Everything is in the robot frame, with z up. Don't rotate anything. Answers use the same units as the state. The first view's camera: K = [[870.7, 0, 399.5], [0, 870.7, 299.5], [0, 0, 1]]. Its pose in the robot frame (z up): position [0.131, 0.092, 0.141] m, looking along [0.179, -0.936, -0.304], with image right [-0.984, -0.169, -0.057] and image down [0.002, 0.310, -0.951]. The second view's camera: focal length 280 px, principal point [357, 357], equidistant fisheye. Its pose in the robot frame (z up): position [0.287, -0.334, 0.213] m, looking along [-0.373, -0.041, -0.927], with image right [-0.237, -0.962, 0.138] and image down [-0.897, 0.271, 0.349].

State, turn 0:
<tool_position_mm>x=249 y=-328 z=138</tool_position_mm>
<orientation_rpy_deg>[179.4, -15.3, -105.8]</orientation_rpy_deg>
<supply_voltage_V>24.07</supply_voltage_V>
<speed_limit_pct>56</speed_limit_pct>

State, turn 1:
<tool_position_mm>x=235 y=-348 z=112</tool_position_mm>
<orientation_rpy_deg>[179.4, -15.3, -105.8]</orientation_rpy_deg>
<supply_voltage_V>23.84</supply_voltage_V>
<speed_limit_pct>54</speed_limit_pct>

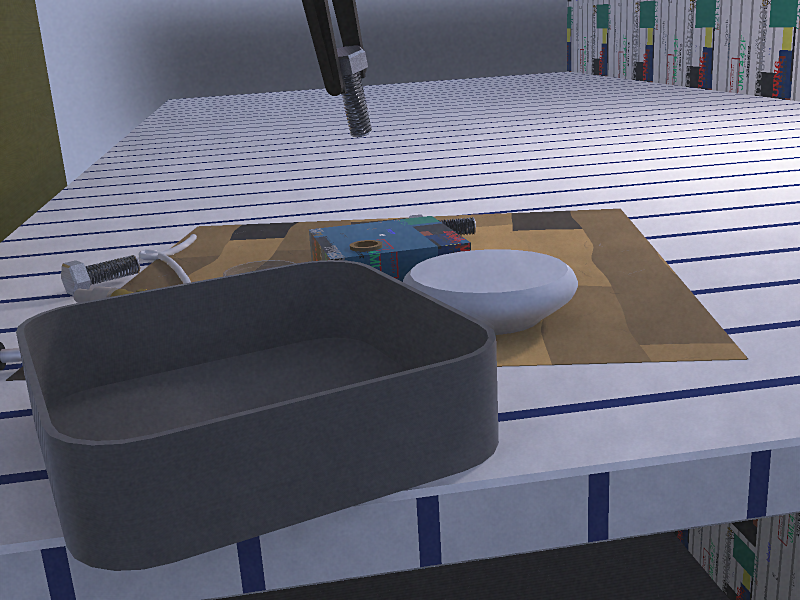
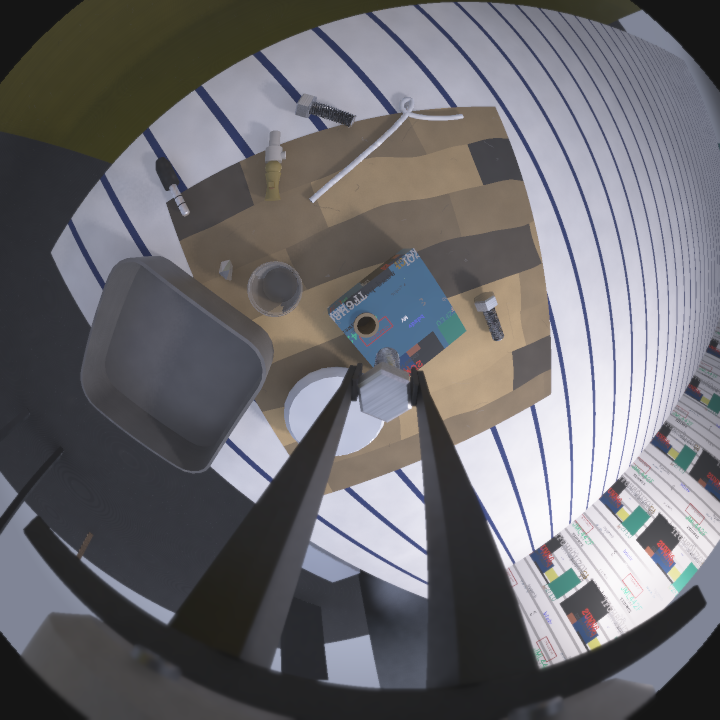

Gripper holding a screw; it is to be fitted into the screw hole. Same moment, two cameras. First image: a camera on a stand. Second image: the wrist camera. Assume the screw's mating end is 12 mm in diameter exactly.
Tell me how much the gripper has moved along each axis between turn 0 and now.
x=-14 y=-20 z=-26

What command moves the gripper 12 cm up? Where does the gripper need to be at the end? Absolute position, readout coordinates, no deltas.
x=235 y=-348 z=232
